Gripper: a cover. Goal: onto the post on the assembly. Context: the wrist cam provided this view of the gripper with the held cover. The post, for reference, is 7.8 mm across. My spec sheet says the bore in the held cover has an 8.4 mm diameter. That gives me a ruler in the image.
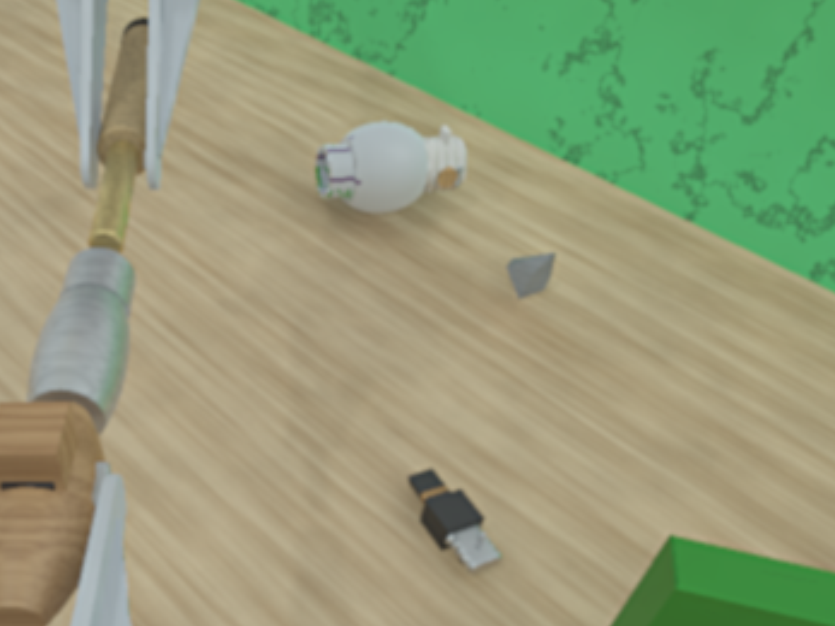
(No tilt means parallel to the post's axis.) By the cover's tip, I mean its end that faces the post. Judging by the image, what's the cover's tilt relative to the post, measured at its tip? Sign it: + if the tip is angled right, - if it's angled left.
2°

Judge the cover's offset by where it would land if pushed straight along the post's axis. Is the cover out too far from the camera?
Yes

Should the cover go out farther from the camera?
No

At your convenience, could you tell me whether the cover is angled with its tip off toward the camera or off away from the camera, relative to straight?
Away

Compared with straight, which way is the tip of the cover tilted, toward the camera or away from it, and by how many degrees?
Away from the camera, 2°
